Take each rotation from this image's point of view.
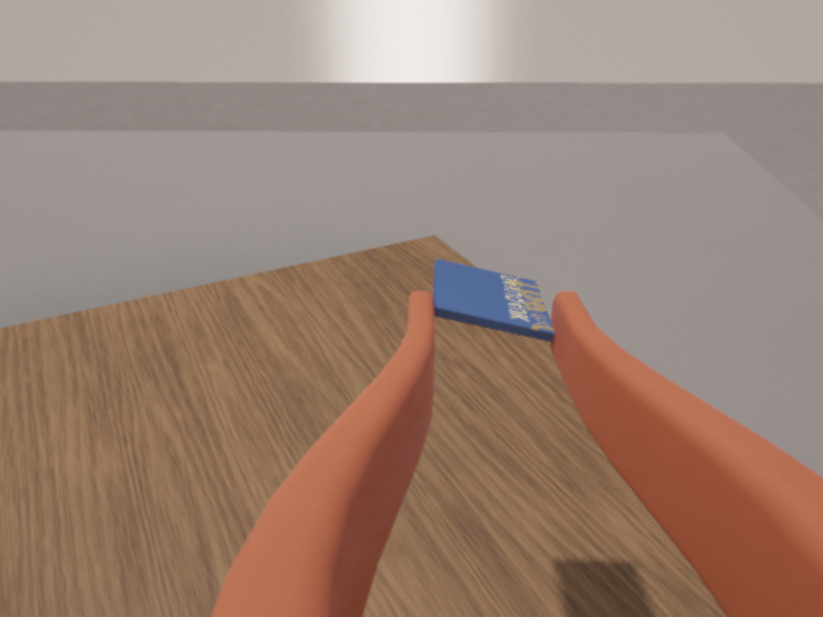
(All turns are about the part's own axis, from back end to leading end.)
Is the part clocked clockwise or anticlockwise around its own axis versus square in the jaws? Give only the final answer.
Clockwise
